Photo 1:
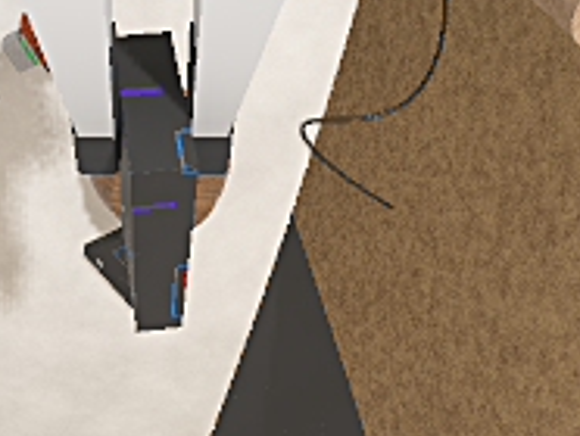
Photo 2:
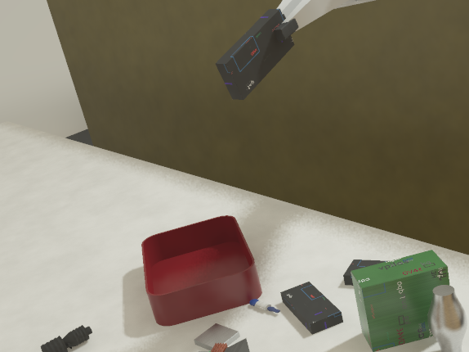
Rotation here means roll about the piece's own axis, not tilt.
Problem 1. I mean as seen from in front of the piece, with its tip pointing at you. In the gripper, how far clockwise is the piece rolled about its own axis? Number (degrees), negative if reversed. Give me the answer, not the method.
+8
